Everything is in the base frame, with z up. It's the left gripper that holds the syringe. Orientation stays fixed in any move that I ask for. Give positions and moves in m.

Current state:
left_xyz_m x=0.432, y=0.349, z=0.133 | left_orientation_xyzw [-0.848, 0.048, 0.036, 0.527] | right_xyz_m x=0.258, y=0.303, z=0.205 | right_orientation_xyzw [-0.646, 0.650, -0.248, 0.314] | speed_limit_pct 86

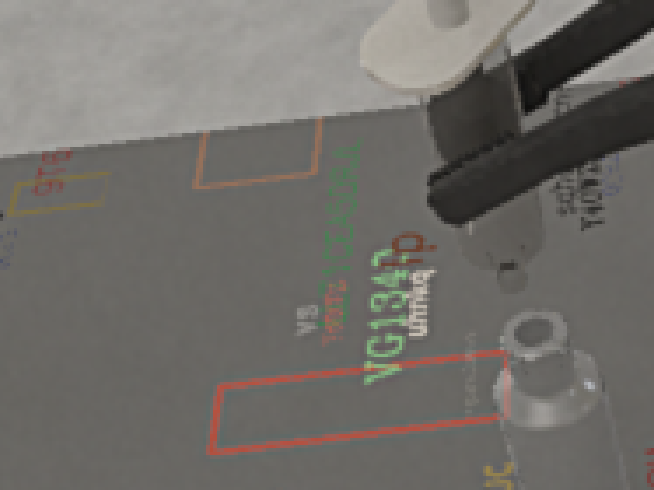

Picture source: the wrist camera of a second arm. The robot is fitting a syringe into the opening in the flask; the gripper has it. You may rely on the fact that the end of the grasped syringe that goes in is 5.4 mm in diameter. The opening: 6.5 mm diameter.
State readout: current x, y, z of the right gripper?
x=0.258, y=0.303, z=0.205
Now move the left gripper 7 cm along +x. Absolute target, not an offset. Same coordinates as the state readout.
x=0.502, y=0.349, z=0.133
